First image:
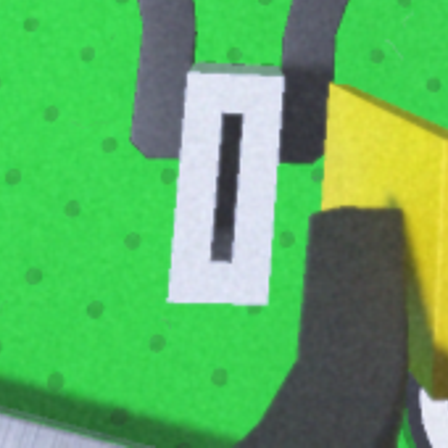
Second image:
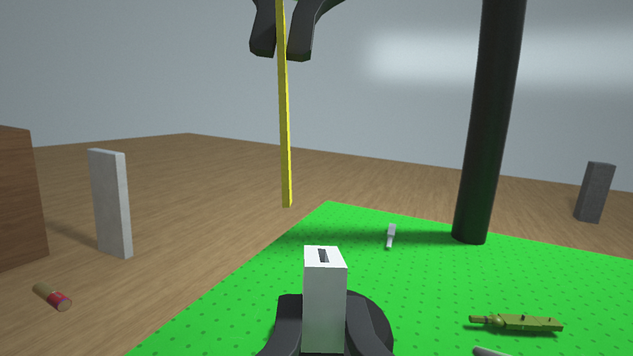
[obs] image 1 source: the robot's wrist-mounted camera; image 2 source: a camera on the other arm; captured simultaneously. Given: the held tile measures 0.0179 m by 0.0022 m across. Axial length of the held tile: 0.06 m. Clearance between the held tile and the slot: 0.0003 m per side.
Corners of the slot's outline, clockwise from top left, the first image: (221, 112), (243, 113), (232, 262), (209, 262)
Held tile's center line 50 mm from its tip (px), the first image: (422, 241)
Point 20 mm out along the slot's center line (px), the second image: (325, 195)
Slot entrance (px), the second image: (323, 255)
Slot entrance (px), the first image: (227, 186)
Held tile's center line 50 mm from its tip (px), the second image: (282, 47)
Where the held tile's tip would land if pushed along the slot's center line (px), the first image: (325, 144)
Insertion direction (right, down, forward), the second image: [-0.05, 1.00, 0.00]
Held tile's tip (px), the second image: (287, 204)

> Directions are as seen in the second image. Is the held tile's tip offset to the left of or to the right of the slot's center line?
Left

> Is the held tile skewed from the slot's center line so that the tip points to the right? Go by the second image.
Yes

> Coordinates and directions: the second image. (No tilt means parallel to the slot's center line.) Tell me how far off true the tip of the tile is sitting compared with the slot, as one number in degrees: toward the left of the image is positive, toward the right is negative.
-4.5°
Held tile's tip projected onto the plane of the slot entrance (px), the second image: (285, 258)

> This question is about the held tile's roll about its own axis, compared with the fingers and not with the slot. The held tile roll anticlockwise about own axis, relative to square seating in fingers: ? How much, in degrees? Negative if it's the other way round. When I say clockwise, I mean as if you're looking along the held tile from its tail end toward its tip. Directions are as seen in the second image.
0.0

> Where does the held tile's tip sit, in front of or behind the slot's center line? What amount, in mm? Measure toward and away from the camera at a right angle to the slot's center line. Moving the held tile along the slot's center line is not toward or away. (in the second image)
In front, 6.0 mm
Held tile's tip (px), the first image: (333, 161)
